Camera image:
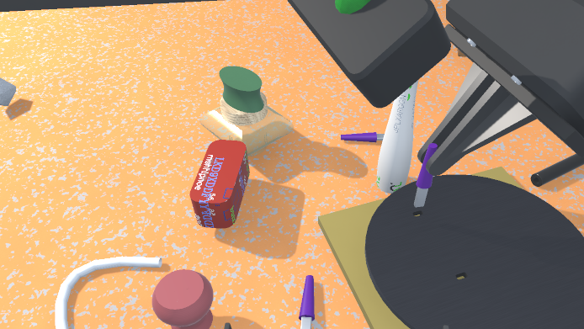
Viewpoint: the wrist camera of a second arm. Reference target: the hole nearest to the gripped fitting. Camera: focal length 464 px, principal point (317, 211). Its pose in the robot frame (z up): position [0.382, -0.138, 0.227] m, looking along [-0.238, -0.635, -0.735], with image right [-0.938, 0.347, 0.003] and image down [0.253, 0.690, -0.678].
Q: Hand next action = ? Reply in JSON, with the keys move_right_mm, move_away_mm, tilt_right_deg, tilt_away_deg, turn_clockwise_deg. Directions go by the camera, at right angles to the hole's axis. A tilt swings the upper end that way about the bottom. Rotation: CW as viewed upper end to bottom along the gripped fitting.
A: {"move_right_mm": 0.6, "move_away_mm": 4.2, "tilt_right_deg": 0, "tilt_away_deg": 0, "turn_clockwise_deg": -10}
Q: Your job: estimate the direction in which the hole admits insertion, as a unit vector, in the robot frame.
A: [0.00, 0.00, -1.00]
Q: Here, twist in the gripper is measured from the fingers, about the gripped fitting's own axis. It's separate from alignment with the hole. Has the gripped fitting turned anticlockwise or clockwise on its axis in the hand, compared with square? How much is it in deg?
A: Can't tell exactly from this view: probably between 25.0° clockwise and 9.0° anticlockwise. A closer look or another angle would help.
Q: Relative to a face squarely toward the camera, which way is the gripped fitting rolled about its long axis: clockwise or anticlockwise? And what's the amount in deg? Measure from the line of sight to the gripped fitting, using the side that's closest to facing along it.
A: Unclear from this view: probably between 13.0° anticlockwise and 48.0° anticlockwise. A closer look or another angle would help.
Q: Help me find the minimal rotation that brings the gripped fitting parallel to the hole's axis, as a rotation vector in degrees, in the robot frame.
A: [0, 0, 0]
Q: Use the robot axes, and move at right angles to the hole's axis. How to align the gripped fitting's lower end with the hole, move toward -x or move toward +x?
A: -x
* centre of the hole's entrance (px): (417, 213)
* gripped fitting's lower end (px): (418, 205)
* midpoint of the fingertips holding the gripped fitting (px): (425, 167)
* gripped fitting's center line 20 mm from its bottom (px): (424, 179)
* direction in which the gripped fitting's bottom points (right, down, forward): [0.00, 0.68, 0.74]
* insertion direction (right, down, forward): [0.00, 0.68, 0.74]
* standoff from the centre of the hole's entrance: 11.2 mm
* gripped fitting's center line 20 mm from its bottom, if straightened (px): (424, 179)
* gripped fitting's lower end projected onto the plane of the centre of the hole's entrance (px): (415, 218)
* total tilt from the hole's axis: 0.0°
